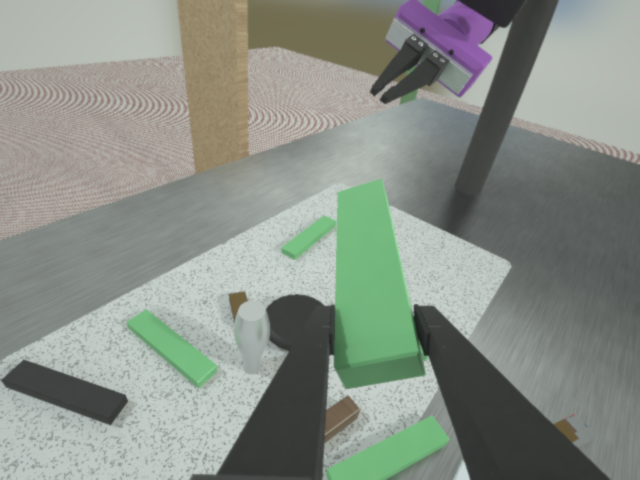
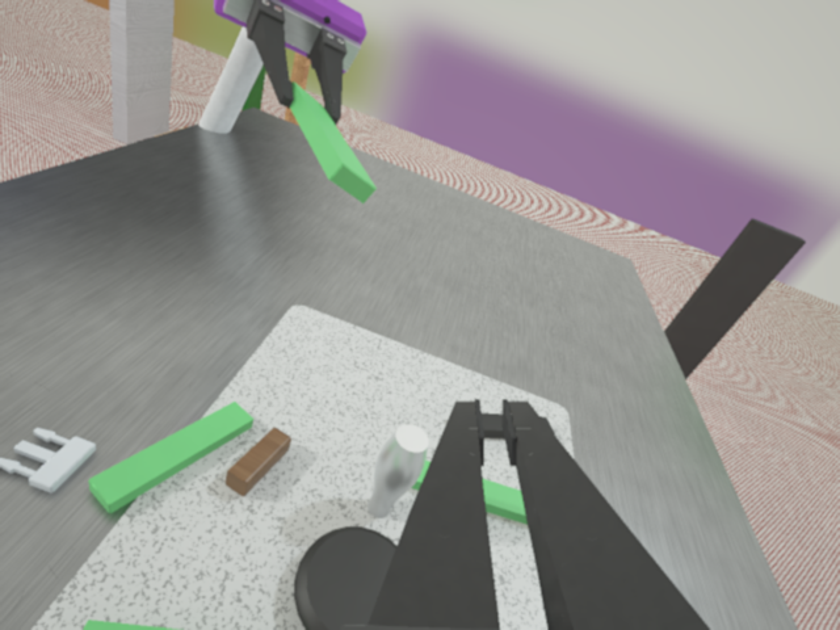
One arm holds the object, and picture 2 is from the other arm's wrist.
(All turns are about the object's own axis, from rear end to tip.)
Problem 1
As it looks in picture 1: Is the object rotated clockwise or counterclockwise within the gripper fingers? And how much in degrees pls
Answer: 17 deg counterclockwise
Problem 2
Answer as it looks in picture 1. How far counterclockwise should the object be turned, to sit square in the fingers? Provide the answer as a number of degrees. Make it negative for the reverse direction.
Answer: -17
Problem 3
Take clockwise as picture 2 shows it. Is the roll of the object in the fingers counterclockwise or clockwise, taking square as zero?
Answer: clockwise
